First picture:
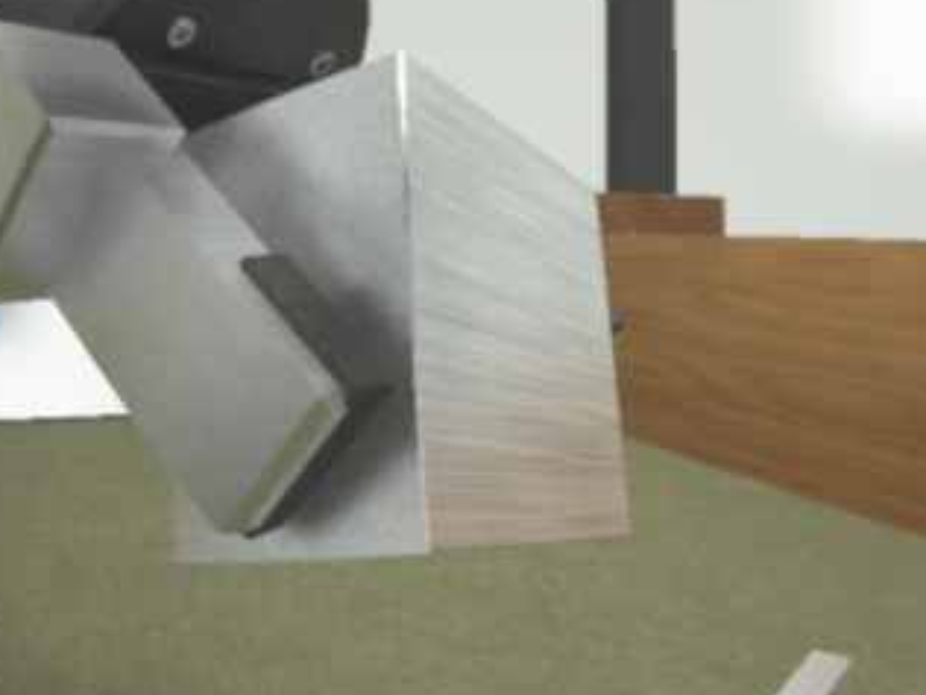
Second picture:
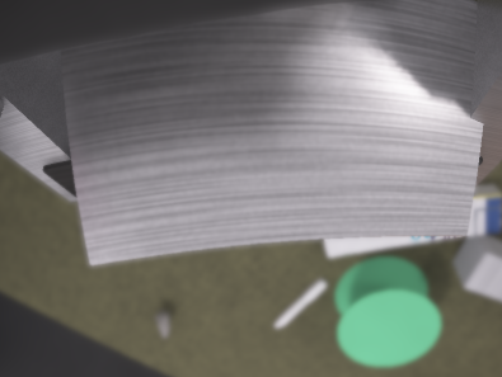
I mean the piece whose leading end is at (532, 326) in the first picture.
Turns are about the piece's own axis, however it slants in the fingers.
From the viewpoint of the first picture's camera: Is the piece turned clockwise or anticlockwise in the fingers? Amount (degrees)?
Clockwise, 15°
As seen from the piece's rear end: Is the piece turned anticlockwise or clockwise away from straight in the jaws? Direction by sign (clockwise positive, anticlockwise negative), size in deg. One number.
-15
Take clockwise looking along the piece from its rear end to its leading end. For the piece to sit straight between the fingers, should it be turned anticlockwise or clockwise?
Clockwise
